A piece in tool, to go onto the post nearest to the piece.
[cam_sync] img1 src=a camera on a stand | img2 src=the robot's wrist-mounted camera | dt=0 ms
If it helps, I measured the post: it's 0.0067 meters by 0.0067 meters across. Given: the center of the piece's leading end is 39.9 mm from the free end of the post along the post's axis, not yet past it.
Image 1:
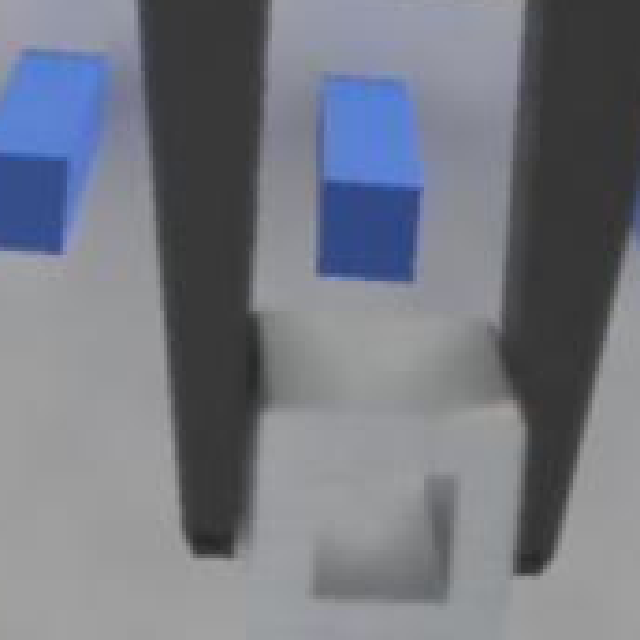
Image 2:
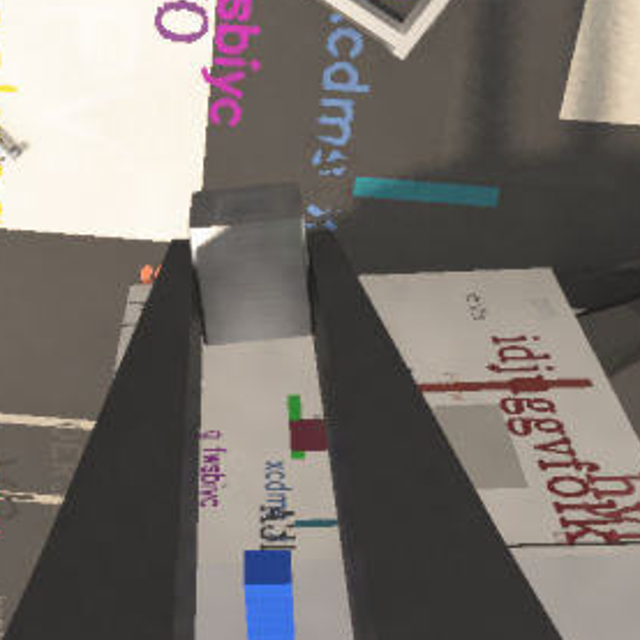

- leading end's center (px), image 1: [365, 427]
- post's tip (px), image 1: [368, 231]
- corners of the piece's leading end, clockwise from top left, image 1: [251, 306], [495, 317], [476, 545], [236, 535]
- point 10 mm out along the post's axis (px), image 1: [371, 264]
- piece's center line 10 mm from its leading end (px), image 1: [377, 494]
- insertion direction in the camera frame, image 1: [-0.01, -0.21, 0.98]
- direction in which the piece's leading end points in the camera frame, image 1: [-0.06, -0.31, 0.95]
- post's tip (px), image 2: [267, 567]
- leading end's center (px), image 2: [258, 318]
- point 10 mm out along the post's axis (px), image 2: [264, 512]
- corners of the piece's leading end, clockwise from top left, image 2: [206, 300], [309, 290], [316, 336], [203, 347]
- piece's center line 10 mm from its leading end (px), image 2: [250, 246]
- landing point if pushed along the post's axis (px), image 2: [271, 552]
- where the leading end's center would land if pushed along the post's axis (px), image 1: [356, 272]
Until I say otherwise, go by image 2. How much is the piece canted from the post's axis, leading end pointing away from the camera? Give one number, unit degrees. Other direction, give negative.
-6
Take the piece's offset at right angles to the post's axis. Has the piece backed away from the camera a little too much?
Yes
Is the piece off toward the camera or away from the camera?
away from the camera
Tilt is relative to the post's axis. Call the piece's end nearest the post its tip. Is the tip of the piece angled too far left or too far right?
Too far right
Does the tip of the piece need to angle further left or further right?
Further left
